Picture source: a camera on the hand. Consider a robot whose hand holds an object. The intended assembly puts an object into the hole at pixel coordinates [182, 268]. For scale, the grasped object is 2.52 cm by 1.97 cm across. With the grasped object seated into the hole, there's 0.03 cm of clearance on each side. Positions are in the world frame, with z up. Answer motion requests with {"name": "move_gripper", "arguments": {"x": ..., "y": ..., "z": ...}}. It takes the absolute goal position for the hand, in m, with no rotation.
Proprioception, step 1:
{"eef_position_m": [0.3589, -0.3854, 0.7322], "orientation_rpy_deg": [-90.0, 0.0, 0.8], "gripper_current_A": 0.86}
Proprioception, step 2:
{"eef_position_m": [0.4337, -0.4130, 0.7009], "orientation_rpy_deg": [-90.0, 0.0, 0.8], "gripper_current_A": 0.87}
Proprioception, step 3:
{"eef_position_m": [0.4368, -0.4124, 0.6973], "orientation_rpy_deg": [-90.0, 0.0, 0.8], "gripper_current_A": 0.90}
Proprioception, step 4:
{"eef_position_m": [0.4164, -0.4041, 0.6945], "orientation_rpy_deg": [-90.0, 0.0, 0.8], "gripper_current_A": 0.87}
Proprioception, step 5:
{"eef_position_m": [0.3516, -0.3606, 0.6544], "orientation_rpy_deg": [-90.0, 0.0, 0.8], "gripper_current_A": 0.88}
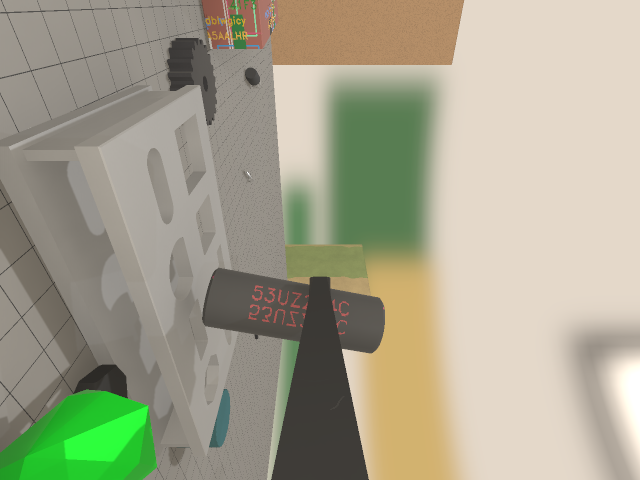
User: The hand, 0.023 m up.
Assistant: {"name": "move_gripper", "arguments": {"x": 0.3516, "y": -0.3606, "z": 0.6774}}
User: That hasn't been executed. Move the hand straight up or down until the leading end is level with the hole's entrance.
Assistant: {"name": "move_gripper", "arguments": {"x": 0.3516, "y": -0.3606, "z": 0.6455}}
